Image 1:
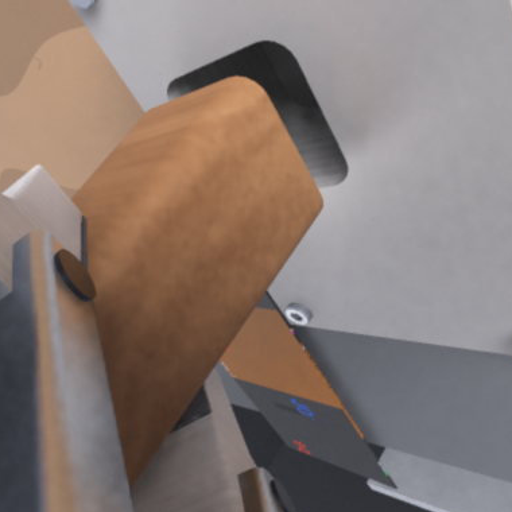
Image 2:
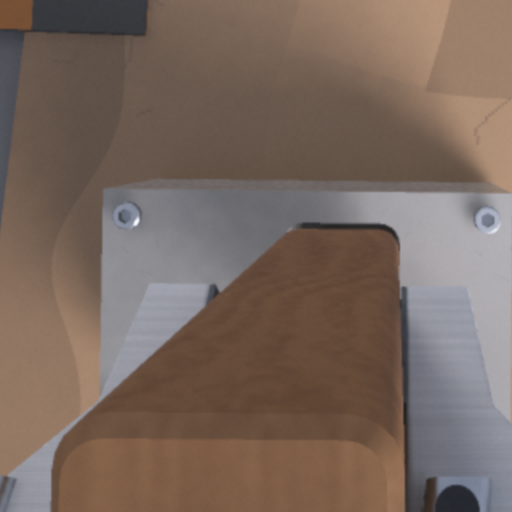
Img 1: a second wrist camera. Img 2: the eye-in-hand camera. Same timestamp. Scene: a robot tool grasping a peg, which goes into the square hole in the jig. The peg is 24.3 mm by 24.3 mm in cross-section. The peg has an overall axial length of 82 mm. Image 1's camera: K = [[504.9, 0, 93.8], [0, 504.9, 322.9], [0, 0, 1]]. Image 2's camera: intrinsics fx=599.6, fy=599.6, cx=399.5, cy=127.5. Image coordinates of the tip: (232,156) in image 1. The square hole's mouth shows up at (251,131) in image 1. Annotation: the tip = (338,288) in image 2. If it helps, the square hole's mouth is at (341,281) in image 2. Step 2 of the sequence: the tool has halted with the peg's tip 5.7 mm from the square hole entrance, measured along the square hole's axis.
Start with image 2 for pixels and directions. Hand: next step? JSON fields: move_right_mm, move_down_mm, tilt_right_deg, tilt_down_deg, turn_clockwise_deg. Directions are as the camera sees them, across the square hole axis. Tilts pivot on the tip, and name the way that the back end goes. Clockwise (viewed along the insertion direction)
{"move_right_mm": 0.0, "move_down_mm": 0.0, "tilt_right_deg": 0, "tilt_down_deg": 0, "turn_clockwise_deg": 0}
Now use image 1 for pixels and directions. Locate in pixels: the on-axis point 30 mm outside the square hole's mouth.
(141,273)
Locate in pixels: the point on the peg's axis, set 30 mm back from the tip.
(118,303)
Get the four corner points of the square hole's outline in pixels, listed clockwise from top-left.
(157,86), (282,30), (357,183), (231,198)
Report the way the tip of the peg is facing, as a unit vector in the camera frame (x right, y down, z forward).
[0.60, -0.76, 0.26]
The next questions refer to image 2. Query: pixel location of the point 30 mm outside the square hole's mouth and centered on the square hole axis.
(324,327)
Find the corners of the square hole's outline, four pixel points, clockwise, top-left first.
(283,222), (400,223), (398,340), (281,339)
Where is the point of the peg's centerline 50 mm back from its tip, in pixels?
(298,396)
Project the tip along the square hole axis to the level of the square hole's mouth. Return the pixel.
(340,281)
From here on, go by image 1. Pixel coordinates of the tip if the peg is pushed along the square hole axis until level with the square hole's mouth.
(251,131)
